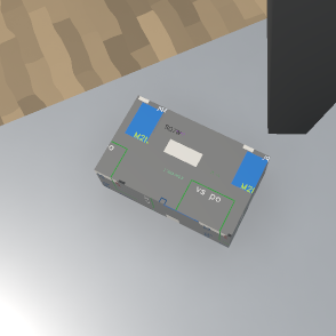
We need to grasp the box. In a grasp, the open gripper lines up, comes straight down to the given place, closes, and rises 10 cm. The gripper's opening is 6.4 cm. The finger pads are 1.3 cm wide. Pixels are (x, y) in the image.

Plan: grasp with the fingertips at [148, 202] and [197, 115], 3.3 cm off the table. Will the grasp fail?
No.
